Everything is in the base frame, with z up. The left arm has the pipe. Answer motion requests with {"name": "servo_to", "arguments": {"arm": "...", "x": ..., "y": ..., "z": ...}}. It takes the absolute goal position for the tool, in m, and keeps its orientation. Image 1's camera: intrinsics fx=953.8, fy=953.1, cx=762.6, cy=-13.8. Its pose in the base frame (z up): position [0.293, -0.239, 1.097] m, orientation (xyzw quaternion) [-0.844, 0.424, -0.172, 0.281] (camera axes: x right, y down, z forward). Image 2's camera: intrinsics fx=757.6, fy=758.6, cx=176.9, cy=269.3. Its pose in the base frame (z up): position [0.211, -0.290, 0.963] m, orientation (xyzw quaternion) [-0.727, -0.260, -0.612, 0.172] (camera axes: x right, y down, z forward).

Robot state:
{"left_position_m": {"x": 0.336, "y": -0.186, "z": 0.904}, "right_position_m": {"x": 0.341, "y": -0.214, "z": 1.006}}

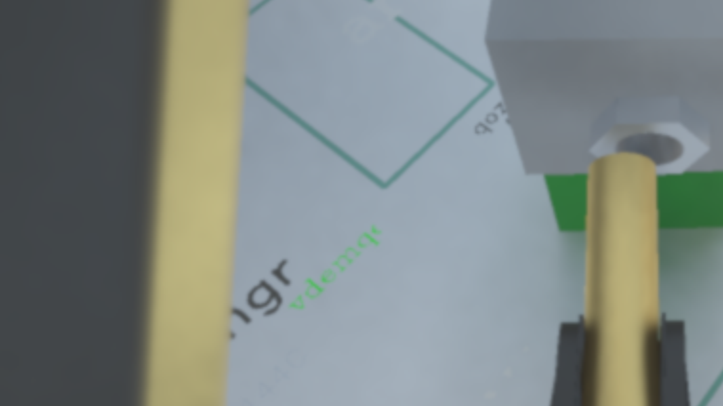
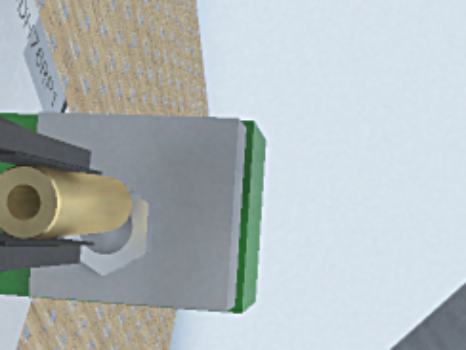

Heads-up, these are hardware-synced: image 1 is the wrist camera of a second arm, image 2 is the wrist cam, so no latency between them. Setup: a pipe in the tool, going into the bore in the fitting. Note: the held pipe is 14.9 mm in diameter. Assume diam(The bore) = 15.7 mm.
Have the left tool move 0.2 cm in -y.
{"name": "servo_to", "arguments": {"arm": "left", "x": 0.336, "y": -0.188, "z": 0.904}}

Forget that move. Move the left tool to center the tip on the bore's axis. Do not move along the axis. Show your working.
Now at {"x": 0.336, "y": -0.186, "z": 0.904}
Move by {"x": 0.004, "y": -0.005, "z": -0.001}
x: 0.336 + 0.004 = 0.340
y: -0.186 - 0.005 = -0.191
z: 0.904 - 0.001 = 0.903
Answer: {"name": "servo_to", "arguments": {"arm": "left", "x": 0.340, "y": -0.191, "z": 0.903}}
